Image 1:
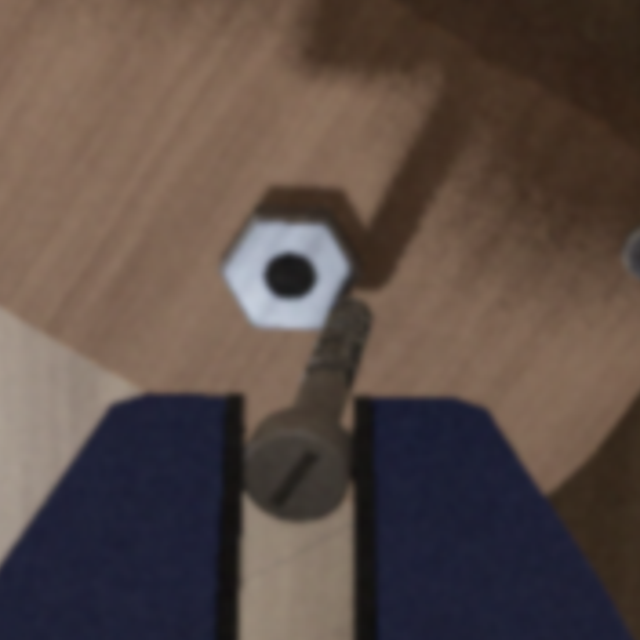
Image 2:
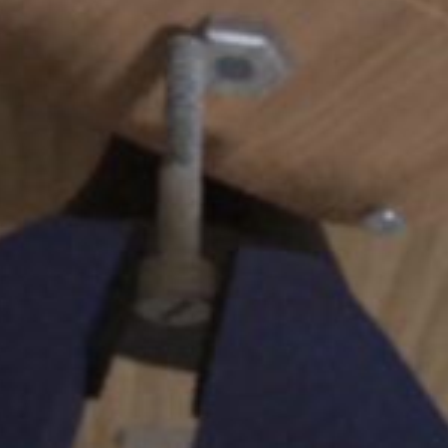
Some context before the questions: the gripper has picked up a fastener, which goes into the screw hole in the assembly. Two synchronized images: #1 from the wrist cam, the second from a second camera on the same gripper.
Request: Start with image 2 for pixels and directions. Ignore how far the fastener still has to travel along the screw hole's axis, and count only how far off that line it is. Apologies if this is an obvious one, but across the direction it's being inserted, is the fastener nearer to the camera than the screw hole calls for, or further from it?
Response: nearer
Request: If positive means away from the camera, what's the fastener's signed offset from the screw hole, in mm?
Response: -2.3 mm
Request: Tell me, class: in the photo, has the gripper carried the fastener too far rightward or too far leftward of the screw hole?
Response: It has carried it too far leftward.
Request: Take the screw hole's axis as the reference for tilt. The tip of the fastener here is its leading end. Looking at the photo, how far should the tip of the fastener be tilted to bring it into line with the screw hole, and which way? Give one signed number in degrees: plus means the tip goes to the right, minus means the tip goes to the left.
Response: 6°
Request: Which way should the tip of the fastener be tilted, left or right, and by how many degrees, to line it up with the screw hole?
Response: Right, 6 degrees
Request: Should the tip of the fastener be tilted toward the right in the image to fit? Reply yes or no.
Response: yes
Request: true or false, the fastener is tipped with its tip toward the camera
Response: true
